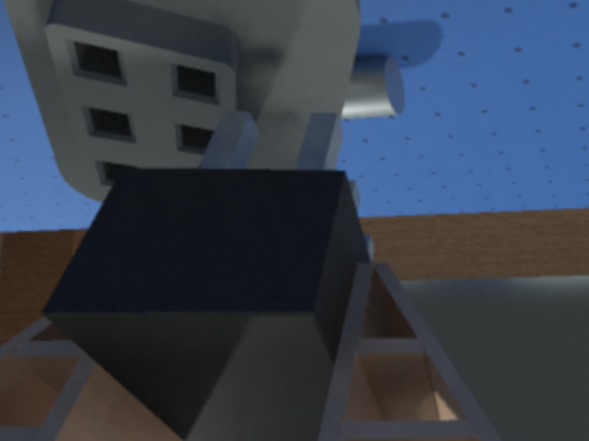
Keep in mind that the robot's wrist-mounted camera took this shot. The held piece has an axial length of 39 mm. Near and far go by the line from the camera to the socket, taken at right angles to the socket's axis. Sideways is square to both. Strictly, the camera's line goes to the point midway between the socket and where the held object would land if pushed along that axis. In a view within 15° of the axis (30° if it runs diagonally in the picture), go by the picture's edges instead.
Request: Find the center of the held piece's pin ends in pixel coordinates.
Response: [308, 188]
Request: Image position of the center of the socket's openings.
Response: [155, 133]
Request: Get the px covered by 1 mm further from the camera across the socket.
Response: 4.4
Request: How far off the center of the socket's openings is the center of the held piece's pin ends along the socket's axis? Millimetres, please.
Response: 13.3 mm
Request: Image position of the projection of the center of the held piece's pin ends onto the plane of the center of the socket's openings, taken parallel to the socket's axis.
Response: [308, 126]
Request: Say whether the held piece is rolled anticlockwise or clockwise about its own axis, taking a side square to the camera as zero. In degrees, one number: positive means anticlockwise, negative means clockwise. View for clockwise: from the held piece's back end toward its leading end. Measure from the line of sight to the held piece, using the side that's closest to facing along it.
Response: +26
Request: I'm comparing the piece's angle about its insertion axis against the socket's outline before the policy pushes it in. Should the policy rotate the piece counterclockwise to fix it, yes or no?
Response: No.
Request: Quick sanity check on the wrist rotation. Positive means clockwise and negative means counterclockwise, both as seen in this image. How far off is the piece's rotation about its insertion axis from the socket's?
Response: -22°
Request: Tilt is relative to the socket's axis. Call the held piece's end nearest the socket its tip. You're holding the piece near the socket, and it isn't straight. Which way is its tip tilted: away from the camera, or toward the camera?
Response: away
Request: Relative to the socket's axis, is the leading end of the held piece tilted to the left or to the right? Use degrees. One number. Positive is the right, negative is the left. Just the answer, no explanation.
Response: +11
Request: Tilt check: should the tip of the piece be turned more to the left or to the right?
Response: left
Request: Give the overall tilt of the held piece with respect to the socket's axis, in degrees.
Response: 12°
